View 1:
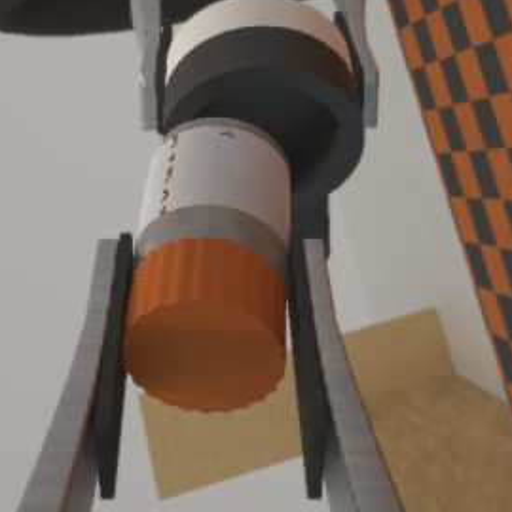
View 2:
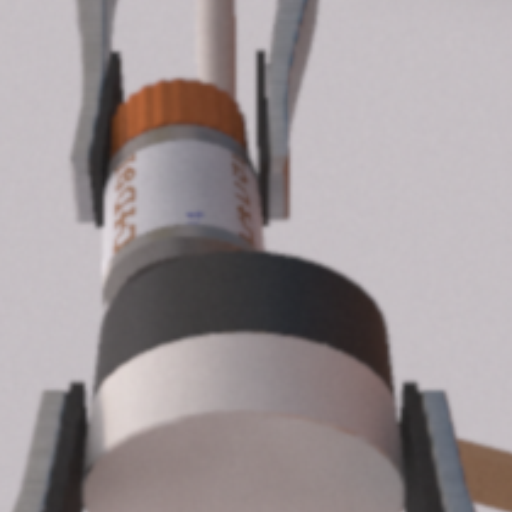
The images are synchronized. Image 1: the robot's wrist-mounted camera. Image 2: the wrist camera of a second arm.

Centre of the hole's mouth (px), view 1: (263, 144)
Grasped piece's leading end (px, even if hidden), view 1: (220, 164)
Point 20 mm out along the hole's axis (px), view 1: (269, 223)
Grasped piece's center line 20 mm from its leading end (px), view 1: (213, 245)
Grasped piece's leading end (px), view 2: (186, 305)
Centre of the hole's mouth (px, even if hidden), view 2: (243, 342)
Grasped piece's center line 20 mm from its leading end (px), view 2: (182, 214)
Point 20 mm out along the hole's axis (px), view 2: (243, 235)
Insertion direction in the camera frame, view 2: [0.00, 0.62, -0.78]
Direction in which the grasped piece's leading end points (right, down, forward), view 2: [0.08, 0.56, -0.83]
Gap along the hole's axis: 11 mm
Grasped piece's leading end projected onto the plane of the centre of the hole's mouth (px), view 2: (184, 364)
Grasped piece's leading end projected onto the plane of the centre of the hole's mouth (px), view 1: (220, 125)
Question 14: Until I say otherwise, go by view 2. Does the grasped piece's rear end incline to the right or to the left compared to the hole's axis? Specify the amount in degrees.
Left, 4°
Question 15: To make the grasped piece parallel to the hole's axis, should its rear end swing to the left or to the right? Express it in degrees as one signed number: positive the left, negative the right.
-4
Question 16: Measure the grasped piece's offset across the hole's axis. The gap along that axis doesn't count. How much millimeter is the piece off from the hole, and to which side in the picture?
9 mm to the left
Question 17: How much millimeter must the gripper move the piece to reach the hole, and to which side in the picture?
9 mm to the right
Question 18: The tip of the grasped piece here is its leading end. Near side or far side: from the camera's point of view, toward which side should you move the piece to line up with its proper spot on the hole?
Near side
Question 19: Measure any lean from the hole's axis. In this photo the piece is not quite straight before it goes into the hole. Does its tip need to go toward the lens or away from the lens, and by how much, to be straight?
Away from the lens, 5°
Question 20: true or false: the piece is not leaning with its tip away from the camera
true
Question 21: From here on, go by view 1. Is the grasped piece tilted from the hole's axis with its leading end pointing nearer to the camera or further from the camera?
Further
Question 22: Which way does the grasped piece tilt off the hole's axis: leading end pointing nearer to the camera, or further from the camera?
Further
